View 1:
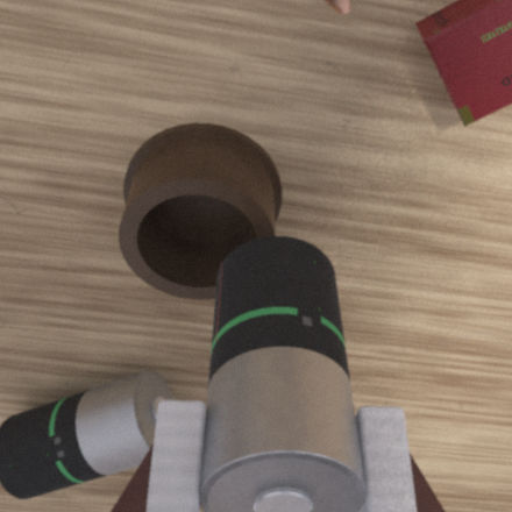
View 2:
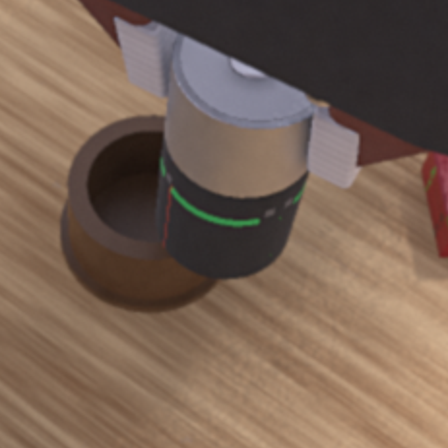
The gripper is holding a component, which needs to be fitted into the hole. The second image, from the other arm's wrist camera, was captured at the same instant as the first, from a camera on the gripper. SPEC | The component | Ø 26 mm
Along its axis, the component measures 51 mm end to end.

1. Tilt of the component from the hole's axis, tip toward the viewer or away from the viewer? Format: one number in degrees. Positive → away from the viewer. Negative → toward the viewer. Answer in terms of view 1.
0.0
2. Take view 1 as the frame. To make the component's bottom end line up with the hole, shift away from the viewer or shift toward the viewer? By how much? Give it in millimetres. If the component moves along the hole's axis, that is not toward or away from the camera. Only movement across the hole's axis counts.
Toward, 3.8 mm
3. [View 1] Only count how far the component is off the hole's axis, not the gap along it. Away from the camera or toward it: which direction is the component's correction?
Toward the camera.
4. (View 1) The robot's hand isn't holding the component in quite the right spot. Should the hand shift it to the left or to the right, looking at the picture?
It should shift it to the left.
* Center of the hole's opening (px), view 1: (197, 243)
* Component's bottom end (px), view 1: (276, 280)
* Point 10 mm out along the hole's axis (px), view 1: (193, 274)
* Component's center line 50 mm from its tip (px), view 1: (282, 500)
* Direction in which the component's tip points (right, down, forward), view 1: [-0.02, -0.60, 0.80]
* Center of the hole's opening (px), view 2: (152, 184)
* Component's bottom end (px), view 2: (223, 221)
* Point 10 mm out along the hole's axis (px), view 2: (154, 157)
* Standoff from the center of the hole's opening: 6.9 mm
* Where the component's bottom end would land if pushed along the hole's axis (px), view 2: (219, 238)
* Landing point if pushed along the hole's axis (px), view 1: (275, 260)
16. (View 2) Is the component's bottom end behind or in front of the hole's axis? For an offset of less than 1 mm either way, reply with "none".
In front
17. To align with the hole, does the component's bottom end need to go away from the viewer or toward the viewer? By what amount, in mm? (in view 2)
Away, 10.4 mm
